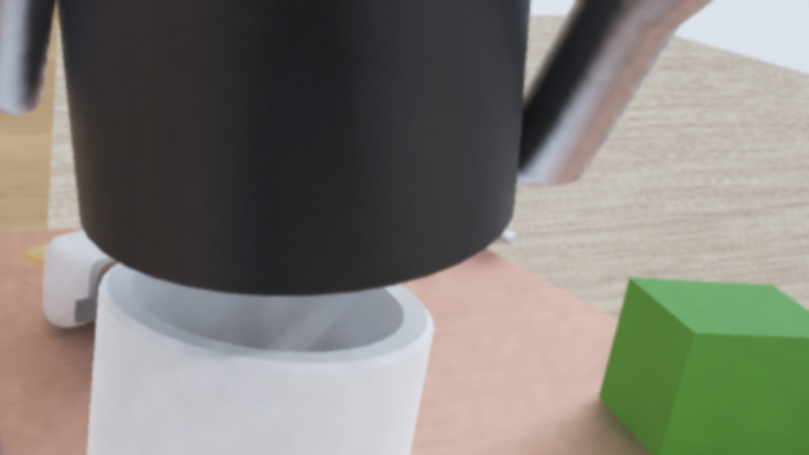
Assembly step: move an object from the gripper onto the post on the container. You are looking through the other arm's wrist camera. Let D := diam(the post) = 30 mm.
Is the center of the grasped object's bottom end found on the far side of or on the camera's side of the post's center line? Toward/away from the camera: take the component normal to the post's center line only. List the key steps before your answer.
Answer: Leading end at (294,201), post at (267,296)
Gap along the axis ≈ 10.3 mm
Pushed straight on, it lands at (278,317)
Its miss has a component of 19.5 px towards the camera
Scale that way ≈ 4.1 px/mm
Offset = 19.5 / 4.1 = 4.8 mm
=> camera's side
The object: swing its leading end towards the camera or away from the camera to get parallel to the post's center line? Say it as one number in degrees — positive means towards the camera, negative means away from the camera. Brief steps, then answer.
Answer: If it were straight, the object would be seen about 74° from end-on
It's seen about 67° from end-on
Its rear end leans 74 - 67 = 7° towards the camera, so its leading end points away from the camera
=> 7
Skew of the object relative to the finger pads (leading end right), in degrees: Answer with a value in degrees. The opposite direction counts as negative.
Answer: 13
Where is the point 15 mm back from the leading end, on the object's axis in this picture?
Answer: (292,19)
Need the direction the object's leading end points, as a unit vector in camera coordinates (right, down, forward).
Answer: [0.04, 0.85, 0.52]
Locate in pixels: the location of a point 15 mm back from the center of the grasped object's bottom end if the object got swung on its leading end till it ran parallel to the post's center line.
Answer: (320,16)
